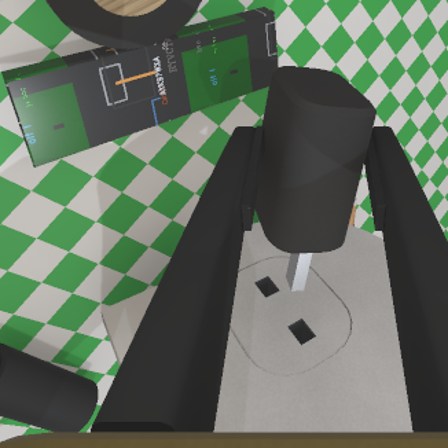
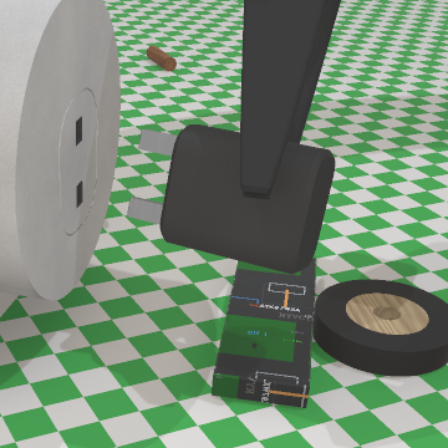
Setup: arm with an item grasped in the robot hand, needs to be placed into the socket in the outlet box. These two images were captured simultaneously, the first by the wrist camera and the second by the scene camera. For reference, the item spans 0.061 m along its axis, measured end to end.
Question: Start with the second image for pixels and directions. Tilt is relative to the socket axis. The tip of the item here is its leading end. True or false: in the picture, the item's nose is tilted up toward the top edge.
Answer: True

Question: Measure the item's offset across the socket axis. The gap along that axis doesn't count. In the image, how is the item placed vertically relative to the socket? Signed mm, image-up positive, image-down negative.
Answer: -0.7 mm

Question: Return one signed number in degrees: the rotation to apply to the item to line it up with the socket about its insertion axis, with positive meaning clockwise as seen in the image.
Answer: -17

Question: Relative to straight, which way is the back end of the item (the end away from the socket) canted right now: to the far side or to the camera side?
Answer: Camera side

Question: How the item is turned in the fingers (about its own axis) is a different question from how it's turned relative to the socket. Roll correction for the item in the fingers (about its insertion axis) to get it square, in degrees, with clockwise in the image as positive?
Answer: 19°
